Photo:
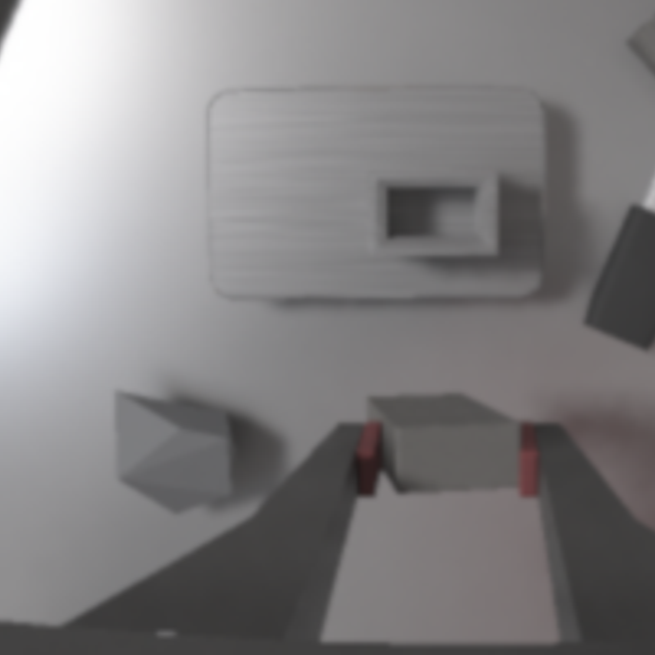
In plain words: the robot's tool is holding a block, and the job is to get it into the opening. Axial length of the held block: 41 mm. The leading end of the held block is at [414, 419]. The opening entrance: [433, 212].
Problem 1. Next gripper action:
Tilt the block's rear end 7.6 degrees left and 7.0 degrees down in the image, pivoting on its leading end. Move the block 0.0038 m right and 0.0342 m up in the image. Then guide it straight in.
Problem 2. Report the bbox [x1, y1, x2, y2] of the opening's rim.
[385, 186, 480, 238]
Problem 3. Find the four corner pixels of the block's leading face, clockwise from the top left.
[365, 396], [462, 392], [463, 442], [367, 447]
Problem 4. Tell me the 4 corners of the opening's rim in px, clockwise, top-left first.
[385, 187], [480, 186], [480, 238], [386, 238]
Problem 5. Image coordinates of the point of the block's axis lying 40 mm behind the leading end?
[457, 457]
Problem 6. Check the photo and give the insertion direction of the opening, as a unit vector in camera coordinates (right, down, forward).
[-0.07, -0.16, 0.99]
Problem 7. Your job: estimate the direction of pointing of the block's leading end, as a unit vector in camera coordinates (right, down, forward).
[-0.20, -0.03, 0.98]
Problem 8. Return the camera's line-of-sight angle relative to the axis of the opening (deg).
2.8 degrees
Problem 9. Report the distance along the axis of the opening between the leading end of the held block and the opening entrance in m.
Hard to tell when looking along the axis: about 0.0060 to 0.0250 m. A look from the side would settle it.
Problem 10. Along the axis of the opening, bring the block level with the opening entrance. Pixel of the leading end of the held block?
[414, 397]
